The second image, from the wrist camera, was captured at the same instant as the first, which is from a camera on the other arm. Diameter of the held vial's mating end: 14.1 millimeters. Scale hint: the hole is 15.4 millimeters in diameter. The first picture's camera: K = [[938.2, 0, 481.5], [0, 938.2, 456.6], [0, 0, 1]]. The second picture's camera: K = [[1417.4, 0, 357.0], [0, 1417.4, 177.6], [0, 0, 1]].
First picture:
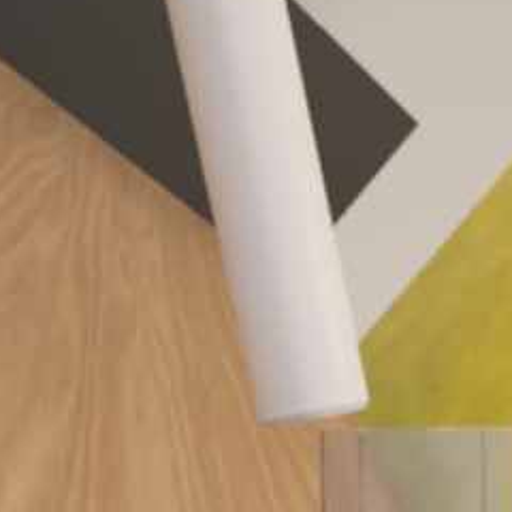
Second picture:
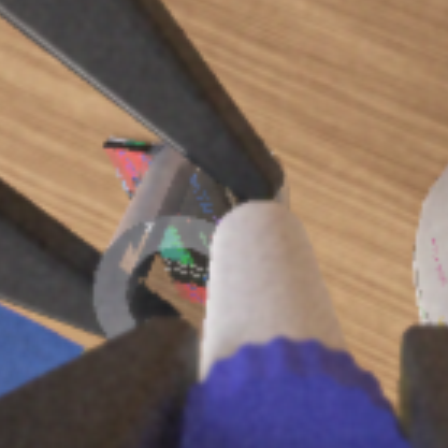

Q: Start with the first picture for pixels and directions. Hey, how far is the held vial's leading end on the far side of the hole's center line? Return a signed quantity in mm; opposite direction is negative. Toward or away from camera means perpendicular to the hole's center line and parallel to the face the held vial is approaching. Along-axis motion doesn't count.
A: 6.2

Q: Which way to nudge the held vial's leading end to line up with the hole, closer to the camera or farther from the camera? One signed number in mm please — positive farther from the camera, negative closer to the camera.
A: -6.2

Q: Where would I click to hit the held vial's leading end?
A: [316, 418]

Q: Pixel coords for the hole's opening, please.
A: [422, 428]

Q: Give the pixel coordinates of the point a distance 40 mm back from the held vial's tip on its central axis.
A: [248, 104]

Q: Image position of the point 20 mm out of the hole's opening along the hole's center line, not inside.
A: [420, 265]

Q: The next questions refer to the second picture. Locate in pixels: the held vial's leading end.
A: [260, 248]

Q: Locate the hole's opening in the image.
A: [179, 297]

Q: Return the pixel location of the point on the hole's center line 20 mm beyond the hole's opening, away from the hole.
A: [160, 352]

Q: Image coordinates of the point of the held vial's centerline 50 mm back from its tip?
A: [270, 323]

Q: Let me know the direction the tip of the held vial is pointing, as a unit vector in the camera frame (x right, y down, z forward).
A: [-0.09, -0.11, 0.99]

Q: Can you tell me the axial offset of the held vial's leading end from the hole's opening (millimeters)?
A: 1.4 mm

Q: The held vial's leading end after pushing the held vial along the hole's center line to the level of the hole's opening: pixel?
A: [261, 245]

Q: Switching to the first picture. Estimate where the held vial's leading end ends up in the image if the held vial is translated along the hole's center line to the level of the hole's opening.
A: [316, 429]

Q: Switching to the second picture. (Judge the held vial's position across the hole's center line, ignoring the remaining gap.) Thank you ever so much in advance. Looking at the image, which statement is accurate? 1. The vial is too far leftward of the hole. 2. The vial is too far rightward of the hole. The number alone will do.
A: 2

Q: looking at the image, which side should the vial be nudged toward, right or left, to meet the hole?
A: left
